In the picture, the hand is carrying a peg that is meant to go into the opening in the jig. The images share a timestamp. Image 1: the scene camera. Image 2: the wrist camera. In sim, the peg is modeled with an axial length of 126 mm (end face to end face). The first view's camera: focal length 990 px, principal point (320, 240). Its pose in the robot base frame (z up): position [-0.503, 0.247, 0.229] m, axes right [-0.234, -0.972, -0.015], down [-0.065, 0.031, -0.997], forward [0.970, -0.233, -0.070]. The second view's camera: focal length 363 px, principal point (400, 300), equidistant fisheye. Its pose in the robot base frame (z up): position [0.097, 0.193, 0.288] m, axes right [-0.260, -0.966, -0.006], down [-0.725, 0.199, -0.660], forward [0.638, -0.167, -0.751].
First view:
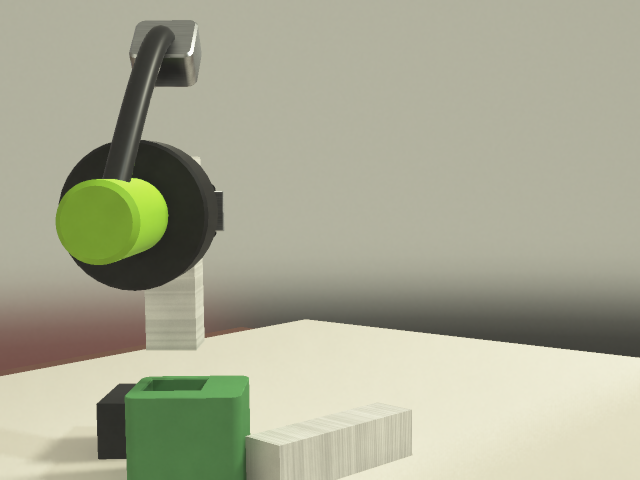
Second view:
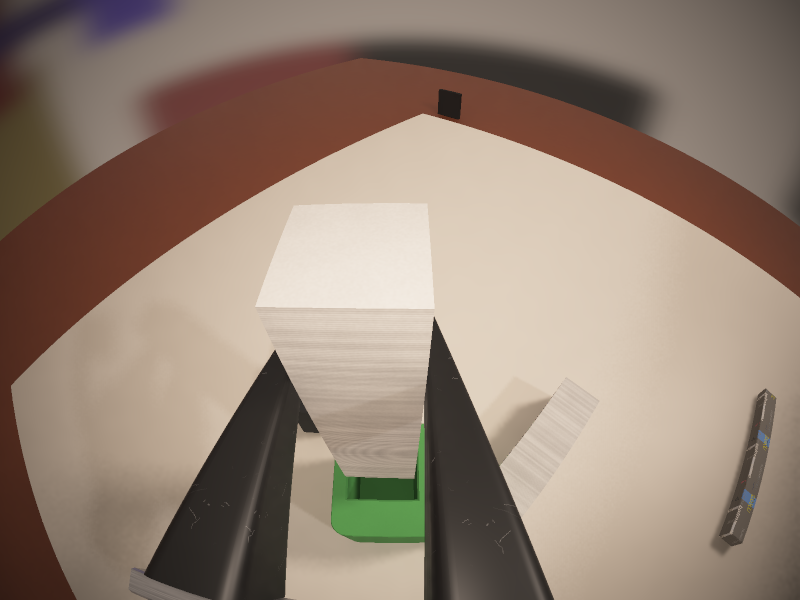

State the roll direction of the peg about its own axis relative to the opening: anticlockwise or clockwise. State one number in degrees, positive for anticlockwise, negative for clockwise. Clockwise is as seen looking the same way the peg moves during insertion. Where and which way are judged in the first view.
-1
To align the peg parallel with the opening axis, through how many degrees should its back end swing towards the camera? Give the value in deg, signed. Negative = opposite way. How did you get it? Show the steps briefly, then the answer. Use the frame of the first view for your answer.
If it were straight, the peg would be seen about 80° from end-on
It's seen about 80° from end-on
Its back end leans 80 - 80 = 0°
Answer: 0
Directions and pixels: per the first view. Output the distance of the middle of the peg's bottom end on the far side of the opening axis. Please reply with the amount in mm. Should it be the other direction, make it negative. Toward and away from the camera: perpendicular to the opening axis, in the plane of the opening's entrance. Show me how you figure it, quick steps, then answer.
The first view: tip at (176, 346), opening at (175, 384)
The second view: tip at (380, 446), opening at (382, 466)
Let g be the gap along the axis, d the offset away from the first view's camera, and s the offset to the right in the first view
s ≈ 1.0 mm
In the first view it looks 25.2 mm out along the axis: 0.98 g + 0.21 d = 25.2
In the second view it looks 10.5 mm out along the axis: 0.26 g + 0.96 d - 0.02 s = 10.5
Solving: g = 24.8 mm, d = 4.2 mm
Answer: 4.2
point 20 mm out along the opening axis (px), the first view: (174, 354)
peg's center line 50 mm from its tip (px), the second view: (373, 404)
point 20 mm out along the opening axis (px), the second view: (380, 456)
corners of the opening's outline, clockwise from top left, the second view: (350, 435), (416, 435), (417, 499), (346, 498)
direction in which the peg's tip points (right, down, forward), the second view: [0.01, 0.66, 0.75]
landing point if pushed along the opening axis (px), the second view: (383, 459)
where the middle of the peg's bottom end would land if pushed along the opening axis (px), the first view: (177, 382)
